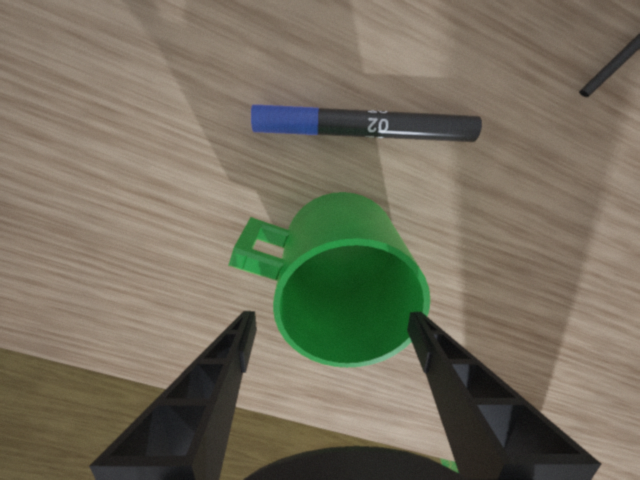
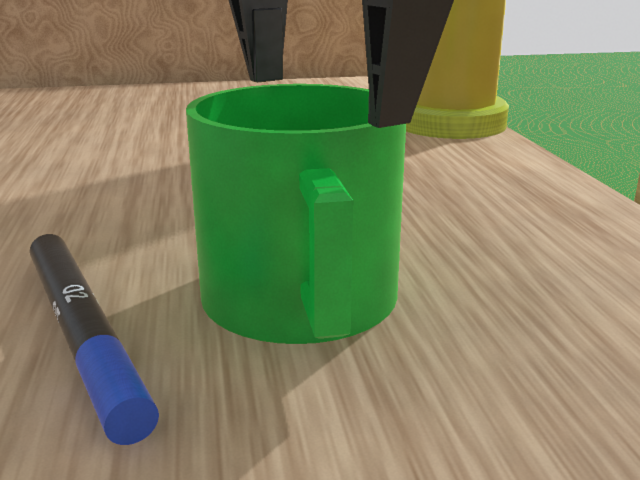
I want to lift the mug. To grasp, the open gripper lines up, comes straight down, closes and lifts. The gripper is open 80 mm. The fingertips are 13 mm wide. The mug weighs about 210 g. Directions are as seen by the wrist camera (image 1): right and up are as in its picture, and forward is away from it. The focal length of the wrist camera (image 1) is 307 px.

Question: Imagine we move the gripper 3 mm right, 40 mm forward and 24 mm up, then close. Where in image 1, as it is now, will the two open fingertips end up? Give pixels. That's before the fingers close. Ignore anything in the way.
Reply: (273, 266) and (394, 267)

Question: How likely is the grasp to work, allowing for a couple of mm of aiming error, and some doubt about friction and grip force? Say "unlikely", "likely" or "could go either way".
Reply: unlikely

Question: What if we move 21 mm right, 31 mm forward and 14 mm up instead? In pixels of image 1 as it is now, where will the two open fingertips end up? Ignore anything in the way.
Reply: (300, 285) and (427, 286)

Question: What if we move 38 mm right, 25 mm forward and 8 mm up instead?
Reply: (327, 296) and (458, 297)

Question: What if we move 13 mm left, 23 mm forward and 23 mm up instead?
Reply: (243, 272) and (376, 272)

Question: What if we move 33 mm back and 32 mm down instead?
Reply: (239, 419) and (430, 419)
